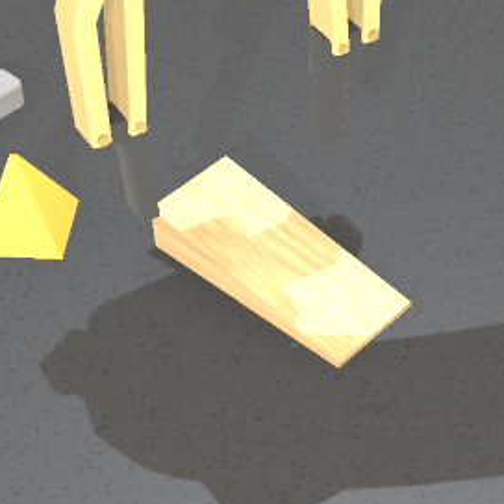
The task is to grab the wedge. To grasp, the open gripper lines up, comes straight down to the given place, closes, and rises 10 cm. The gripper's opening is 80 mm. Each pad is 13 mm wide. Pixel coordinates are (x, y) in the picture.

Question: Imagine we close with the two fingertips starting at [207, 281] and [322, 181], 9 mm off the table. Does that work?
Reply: Yes.
